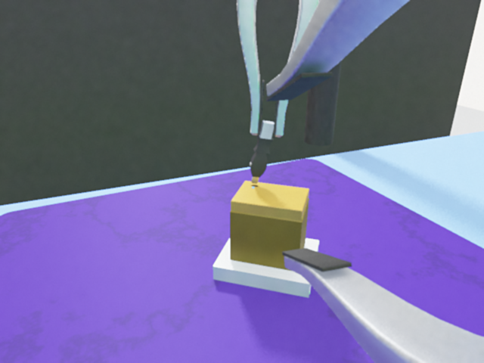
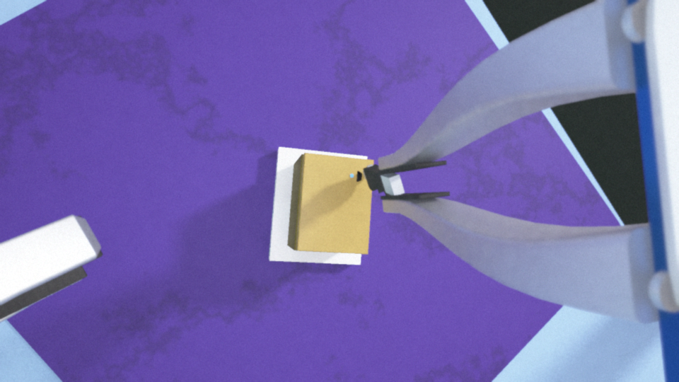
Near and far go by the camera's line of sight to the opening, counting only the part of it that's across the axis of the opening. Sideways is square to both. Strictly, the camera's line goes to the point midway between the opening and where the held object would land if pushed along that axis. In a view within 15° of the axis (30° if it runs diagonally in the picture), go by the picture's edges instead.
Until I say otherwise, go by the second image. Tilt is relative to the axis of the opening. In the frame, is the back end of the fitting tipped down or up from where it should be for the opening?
down
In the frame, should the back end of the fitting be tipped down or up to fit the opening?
up
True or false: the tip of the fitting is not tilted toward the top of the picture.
False
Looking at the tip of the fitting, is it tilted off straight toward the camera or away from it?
Away
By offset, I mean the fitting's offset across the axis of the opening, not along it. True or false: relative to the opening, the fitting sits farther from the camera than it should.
True
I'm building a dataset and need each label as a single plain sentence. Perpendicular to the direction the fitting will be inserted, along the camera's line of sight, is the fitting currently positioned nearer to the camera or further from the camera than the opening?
It is positioned further from the camera.
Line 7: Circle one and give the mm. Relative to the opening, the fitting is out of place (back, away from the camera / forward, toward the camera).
Back, away from the camera, 3.1 mm
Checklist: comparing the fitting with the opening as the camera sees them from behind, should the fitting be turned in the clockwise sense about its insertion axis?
Yes
